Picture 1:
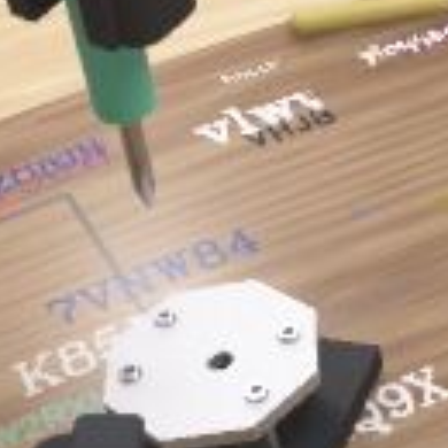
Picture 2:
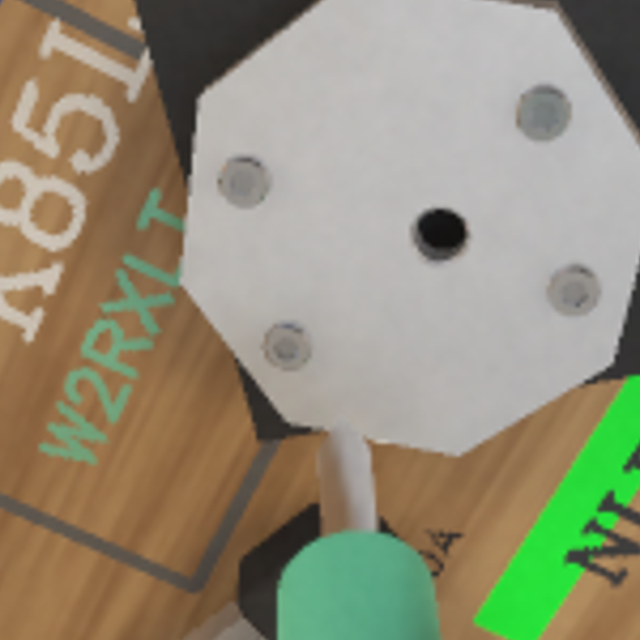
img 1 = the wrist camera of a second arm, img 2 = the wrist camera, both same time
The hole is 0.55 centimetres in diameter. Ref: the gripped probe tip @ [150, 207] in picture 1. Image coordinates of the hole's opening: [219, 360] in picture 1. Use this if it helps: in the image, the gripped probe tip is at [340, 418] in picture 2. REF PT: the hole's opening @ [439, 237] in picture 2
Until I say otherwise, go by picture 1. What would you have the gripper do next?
Swing the gripped probe's rear end 4 degrees to the left and 11 degrees away from the viewer, pivoting on its tip. Shift the gripped probe 3.7 mm to the right and 2.3 mm toward the viewer. Then guide it straight in.
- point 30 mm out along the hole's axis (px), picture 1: [185, 255]
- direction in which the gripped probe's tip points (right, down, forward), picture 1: [0.11, 0.52, 0.85]
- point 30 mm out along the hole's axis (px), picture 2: [405, 350]
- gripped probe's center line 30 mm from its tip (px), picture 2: [357, 615]
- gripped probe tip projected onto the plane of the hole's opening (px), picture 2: [399, 248]
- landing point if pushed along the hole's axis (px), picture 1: [201, 359]
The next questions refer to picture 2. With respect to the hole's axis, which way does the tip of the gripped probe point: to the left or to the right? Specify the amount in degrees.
left, 11 degrees
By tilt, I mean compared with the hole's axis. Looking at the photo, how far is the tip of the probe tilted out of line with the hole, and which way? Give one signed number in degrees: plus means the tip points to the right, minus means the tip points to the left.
-11°
